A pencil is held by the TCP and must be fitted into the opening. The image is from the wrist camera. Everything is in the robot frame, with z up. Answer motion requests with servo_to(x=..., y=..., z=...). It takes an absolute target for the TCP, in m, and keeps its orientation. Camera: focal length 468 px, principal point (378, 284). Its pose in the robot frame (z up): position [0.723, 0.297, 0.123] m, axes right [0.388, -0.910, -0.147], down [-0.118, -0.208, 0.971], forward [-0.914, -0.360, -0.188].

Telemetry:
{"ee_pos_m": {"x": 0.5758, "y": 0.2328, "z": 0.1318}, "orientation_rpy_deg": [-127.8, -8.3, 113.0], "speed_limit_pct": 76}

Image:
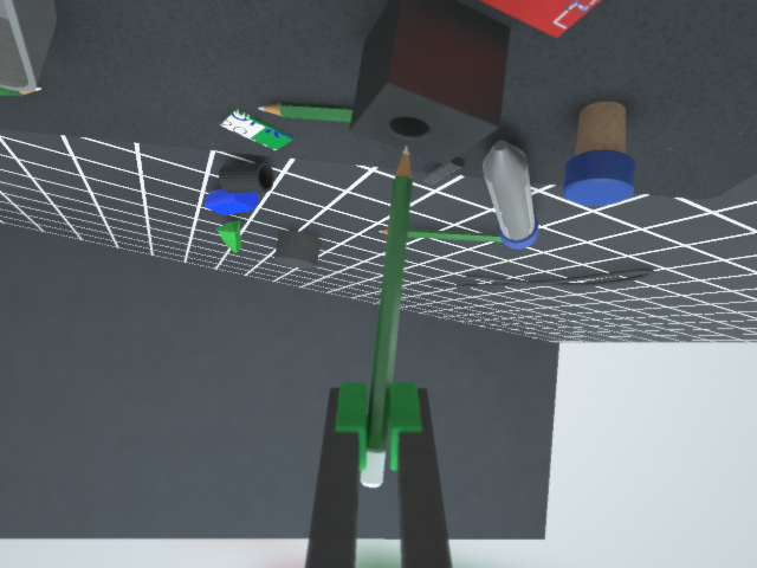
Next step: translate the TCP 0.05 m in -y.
servo_to(x=0.5758, y=0.1828, z=0.1318)
